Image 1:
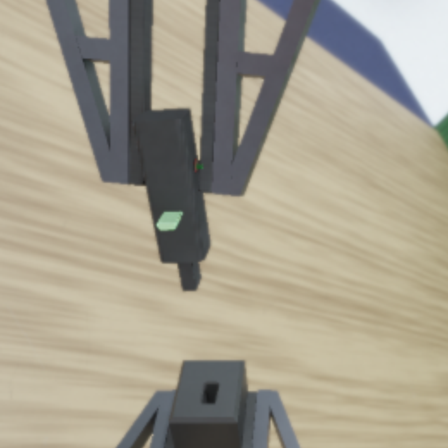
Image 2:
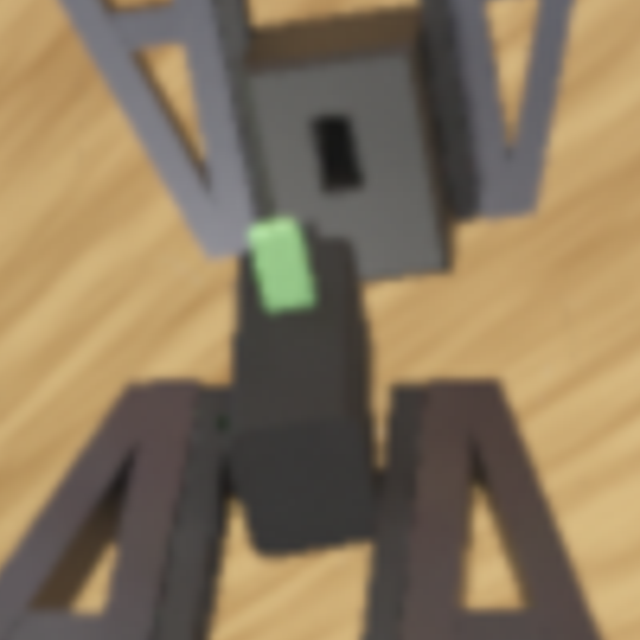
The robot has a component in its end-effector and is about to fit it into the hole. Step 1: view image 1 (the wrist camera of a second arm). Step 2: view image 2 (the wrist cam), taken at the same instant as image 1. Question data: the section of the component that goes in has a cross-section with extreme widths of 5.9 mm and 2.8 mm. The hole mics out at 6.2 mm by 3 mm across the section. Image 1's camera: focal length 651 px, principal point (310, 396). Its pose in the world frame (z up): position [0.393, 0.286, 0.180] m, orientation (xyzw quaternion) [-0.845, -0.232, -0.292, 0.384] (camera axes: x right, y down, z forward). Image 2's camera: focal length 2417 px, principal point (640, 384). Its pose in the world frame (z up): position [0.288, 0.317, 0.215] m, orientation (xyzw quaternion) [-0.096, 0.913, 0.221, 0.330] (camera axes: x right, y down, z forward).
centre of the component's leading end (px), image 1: (192, 284)
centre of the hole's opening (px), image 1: (209, 392)
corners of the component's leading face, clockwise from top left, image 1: (187, 278), (202, 277), (197, 291), (181, 292)
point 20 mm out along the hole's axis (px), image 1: (197, 318)
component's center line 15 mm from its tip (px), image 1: (178, 204)
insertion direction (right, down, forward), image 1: [0.01, 0.71, 0.70]
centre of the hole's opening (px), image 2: (336, 153)
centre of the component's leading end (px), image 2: (305, 259)
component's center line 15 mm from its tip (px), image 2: (304, 367)
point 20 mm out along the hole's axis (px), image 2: (316, 226)
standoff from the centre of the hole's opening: 28 mm
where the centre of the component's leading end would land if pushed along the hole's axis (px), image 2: (335, 153)
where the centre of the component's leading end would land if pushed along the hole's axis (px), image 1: (210, 393)
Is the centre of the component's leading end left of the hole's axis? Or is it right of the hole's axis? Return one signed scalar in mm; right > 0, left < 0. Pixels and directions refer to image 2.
0
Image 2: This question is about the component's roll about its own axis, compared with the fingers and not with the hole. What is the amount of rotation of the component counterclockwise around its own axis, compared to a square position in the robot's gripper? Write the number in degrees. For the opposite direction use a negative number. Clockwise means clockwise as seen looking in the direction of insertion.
6
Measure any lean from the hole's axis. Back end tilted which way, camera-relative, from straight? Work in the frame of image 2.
Away from the camera.
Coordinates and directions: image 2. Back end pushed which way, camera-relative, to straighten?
Toward the camera.
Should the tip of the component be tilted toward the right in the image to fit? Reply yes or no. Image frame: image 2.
yes
